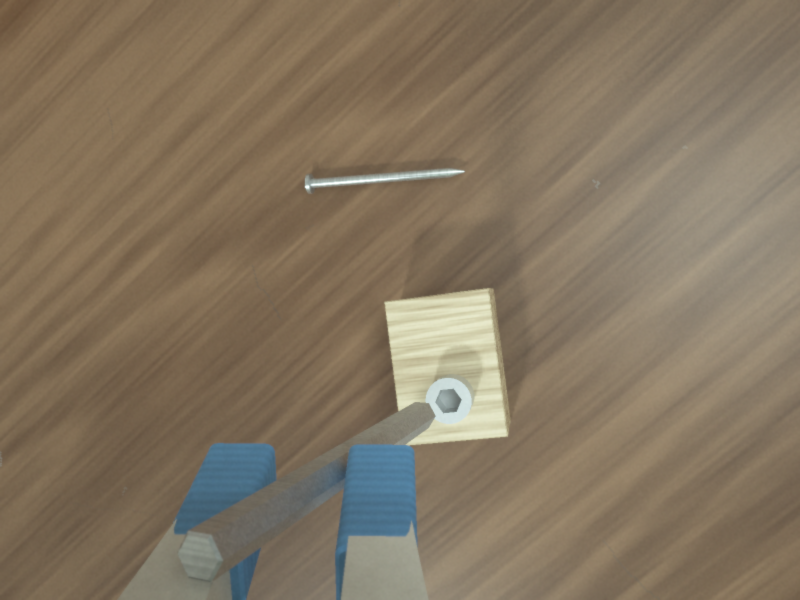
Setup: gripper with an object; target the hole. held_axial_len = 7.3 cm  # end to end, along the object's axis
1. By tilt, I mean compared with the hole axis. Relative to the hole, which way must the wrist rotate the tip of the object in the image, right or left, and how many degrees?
Left, 10 degrees
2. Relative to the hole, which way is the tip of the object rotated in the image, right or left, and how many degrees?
Right, 10 degrees
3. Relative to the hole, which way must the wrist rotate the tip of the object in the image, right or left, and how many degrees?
Left, 10 degrees
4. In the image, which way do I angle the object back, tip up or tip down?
Tip down
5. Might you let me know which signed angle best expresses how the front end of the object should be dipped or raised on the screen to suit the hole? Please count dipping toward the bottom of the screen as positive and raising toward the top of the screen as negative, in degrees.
+3°
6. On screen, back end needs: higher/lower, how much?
Higher, 3°
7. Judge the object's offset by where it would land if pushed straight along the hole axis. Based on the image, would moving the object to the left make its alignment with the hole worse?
Yes
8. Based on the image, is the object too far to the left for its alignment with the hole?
Yes
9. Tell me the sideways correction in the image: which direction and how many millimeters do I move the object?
Right, 2 mm
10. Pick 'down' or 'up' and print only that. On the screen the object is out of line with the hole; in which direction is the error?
up
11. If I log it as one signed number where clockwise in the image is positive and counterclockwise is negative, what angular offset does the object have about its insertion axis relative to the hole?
8°
